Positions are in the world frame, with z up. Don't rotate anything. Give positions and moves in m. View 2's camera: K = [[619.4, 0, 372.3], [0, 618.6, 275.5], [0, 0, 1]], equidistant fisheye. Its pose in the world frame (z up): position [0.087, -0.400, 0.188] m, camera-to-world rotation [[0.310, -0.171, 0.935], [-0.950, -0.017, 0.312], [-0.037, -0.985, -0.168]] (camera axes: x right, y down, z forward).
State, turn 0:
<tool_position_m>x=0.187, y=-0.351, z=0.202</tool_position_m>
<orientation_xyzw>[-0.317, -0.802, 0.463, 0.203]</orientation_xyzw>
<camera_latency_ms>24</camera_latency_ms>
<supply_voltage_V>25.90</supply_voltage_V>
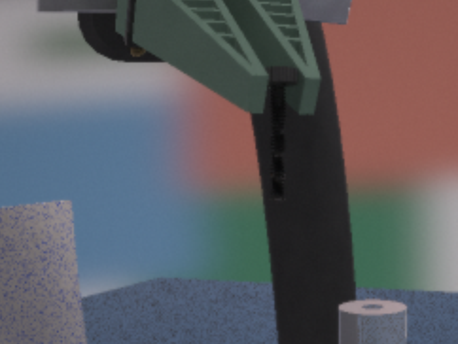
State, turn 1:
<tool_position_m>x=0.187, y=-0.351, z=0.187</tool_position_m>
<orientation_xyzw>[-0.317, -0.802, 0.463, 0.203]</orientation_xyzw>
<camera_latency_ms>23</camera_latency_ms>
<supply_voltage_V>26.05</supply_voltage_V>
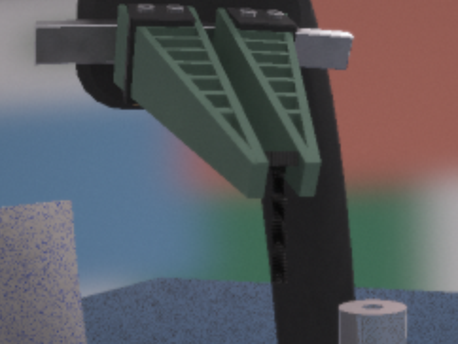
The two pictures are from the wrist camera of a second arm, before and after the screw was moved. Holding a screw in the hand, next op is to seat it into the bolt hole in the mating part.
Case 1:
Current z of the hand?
0.187

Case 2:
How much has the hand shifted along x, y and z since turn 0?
x=0.000, y=0.000, z=-0.015

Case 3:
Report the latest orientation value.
[-0.317, -0.802, 0.463, 0.203]
